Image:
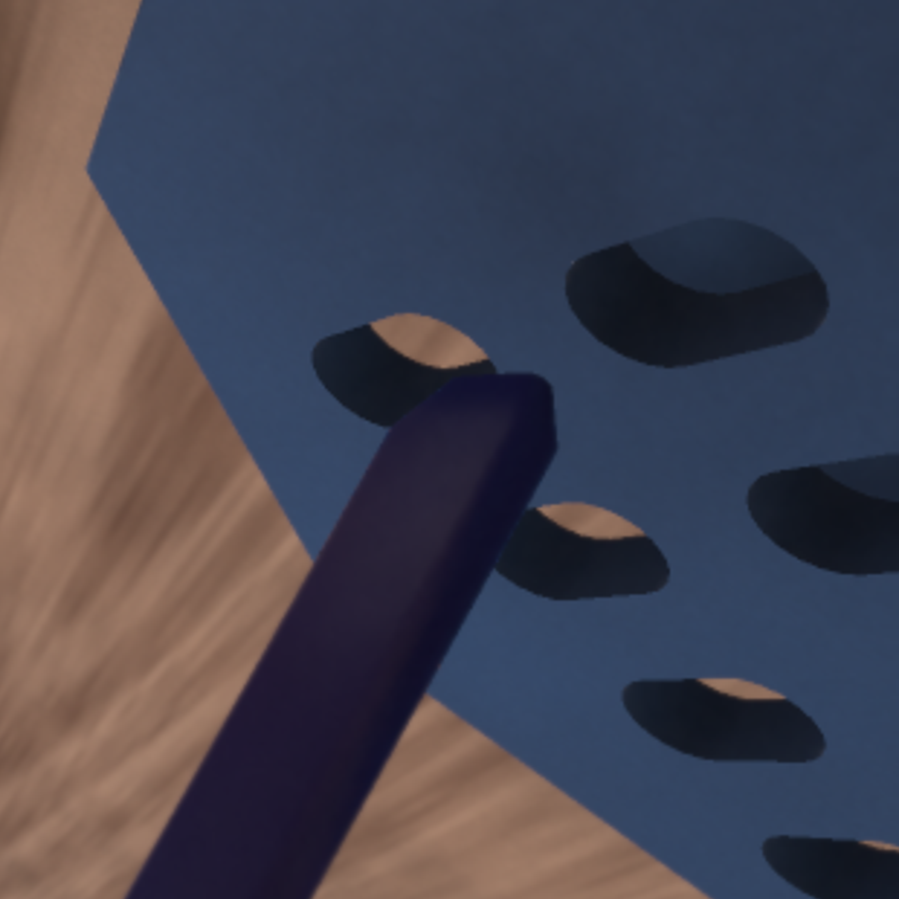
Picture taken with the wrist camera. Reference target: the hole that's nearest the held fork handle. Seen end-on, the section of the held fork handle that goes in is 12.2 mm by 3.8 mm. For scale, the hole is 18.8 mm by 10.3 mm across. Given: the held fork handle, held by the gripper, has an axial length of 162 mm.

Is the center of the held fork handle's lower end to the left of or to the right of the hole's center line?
Left
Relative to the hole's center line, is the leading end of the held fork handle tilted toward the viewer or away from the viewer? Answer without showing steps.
Toward
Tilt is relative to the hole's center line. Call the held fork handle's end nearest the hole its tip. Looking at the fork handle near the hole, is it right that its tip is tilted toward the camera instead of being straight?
Yes
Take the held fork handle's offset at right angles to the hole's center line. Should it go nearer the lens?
No
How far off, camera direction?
3 mm too close to the camera.
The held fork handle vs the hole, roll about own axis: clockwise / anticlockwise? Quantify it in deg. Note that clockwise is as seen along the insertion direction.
Clockwise, 11 deg
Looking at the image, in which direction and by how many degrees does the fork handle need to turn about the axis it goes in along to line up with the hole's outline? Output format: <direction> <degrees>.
counterclockwise 11
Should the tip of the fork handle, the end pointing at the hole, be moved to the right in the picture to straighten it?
Yes
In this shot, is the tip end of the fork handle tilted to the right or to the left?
It's tilted to the left.
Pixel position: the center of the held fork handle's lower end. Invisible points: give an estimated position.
(500, 385)
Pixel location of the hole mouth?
(689, 296)
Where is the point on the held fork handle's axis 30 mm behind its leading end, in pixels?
(265, 808)
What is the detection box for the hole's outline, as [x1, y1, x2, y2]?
[566, 218, 828, 367]
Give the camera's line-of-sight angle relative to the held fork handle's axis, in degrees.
62 deg
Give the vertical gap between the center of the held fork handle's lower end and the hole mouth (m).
0.014 m
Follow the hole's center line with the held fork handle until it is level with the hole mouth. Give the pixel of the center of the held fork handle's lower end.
(621, 222)
